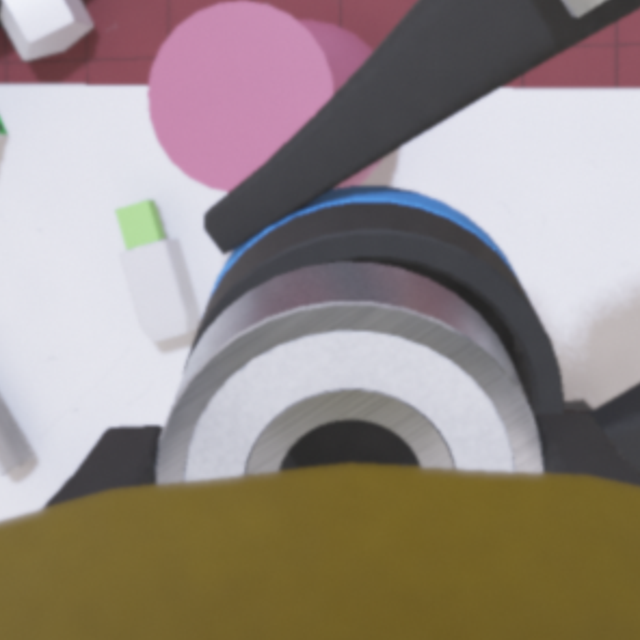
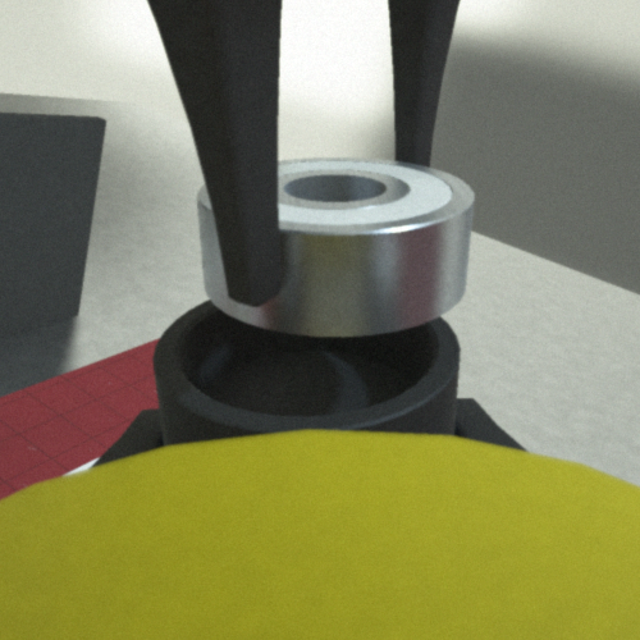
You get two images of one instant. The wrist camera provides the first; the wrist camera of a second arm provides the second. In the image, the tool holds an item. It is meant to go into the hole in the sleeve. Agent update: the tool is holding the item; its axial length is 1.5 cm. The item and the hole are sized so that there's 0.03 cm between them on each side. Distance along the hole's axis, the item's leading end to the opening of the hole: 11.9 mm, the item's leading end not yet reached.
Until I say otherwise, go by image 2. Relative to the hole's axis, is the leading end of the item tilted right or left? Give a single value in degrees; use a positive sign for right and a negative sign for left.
-1

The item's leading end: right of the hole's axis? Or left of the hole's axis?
right

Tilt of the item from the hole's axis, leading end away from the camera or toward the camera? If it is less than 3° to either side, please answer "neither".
neither

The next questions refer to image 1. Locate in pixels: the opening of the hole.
[372, 416]

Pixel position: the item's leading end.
[349, 428]

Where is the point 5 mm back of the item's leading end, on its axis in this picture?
[350, 446]

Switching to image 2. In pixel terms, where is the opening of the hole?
[307, 338]

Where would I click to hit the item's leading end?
[334, 274]

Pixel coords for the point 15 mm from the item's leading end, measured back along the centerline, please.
[335, 188]

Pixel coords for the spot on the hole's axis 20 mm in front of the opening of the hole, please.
[303, 231]

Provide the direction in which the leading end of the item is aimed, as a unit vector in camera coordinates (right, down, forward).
[0.00, 0.92, 0.39]

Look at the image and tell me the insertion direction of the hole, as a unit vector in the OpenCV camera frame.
[0.02, 0.92, 0.39]

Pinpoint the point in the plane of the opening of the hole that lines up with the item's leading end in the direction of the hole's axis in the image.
[335, 336]

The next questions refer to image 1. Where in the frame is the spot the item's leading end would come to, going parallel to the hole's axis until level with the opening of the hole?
[349, 390]

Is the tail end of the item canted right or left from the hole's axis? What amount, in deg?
0°
